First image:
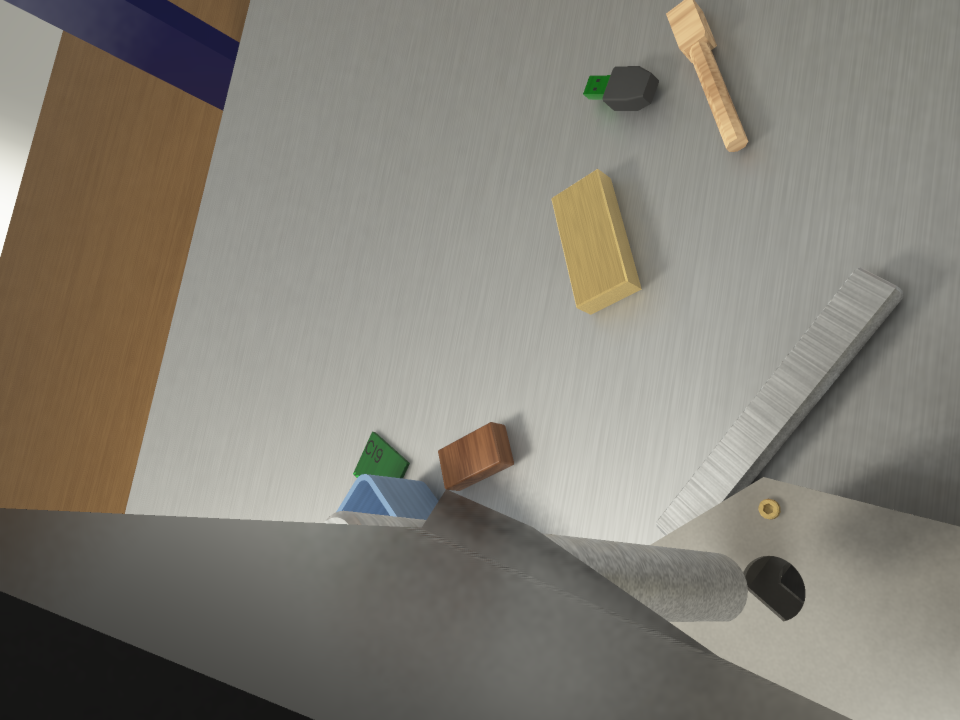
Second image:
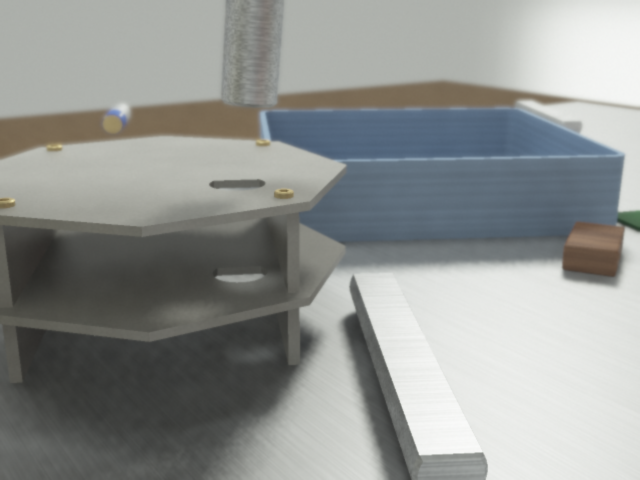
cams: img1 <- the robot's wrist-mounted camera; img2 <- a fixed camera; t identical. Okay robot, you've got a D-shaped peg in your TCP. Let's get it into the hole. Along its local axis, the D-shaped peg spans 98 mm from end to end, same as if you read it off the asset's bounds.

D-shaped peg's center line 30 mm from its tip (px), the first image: [638, 583]

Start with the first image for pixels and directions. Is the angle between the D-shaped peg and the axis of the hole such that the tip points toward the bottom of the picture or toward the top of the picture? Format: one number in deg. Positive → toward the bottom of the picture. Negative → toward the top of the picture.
2.6

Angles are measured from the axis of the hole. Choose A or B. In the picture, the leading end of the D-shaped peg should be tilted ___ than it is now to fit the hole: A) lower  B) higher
B
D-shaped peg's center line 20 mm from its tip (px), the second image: [253, 24]
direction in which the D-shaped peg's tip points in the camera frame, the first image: [0.73, 0.24, 0.64]
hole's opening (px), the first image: [772, 588]
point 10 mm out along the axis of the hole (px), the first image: [755, 589]

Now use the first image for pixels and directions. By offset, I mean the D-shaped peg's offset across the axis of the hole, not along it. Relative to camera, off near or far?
Far
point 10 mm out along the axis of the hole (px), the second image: [236, 145]
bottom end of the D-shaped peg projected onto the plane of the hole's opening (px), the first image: [753, 585]

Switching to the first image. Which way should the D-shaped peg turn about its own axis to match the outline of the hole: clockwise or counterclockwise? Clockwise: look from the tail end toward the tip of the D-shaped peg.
clockwise

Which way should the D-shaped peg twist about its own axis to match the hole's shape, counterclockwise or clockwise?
clockwise
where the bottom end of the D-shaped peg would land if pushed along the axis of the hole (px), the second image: [250, 180]
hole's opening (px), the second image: [237, 183]
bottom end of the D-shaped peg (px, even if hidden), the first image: [717, 587]
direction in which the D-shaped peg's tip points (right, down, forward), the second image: [-0.09, 0.96, 0.27]

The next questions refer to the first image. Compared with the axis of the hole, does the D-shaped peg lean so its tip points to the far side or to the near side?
near side

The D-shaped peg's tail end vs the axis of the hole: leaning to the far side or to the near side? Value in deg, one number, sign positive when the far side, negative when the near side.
4.6
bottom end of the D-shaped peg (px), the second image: [248, 104]

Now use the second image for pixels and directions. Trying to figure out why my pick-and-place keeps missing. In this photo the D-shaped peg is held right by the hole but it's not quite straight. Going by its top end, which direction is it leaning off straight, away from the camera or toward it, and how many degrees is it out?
Away from the camera, 1.7°
